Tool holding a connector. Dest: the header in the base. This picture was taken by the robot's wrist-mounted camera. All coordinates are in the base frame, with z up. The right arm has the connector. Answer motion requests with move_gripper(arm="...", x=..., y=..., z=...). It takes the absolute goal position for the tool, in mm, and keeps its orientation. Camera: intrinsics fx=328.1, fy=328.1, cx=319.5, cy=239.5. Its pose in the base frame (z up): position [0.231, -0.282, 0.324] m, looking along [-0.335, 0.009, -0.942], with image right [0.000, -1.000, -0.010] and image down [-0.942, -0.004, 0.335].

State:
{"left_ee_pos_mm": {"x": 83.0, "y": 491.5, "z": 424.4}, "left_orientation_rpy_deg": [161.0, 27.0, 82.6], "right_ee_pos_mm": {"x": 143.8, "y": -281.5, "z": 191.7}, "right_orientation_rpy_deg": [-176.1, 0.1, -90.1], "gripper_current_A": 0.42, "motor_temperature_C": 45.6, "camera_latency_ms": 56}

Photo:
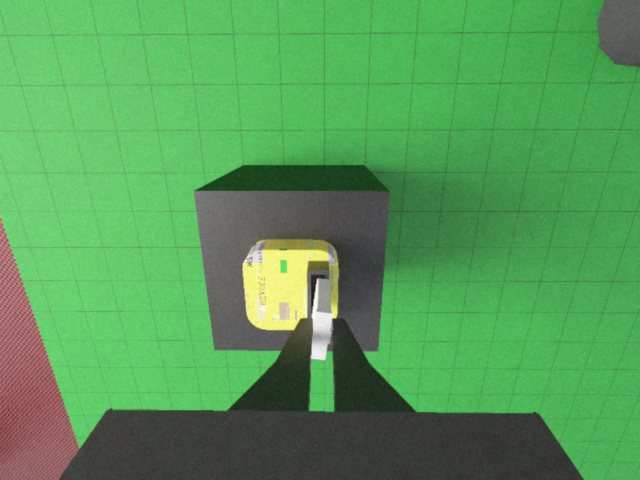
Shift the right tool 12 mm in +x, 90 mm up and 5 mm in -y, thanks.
move_gripper(arm="right", x=155.8, y=-286.5, z=281.7)
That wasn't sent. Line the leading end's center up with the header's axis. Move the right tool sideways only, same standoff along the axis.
move_gripper(arm="right", x=144.7, y=-279.8, z=191.7)
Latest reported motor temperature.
45.6 C
